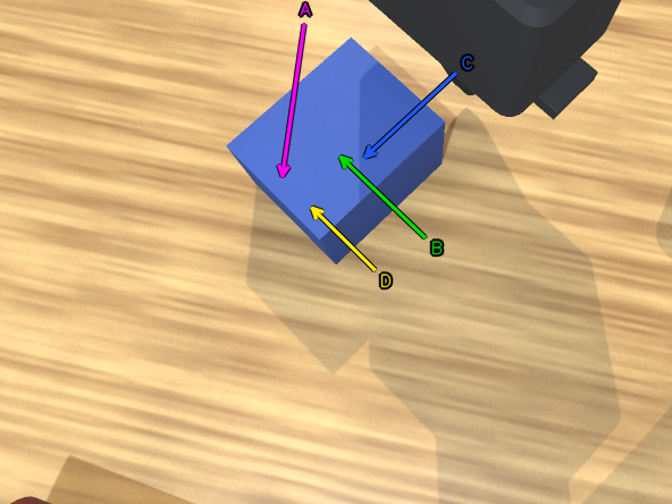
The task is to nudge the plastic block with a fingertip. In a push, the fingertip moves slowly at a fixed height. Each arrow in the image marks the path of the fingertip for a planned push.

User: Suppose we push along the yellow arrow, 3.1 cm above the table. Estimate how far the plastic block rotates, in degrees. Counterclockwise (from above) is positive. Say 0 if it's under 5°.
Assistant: -23
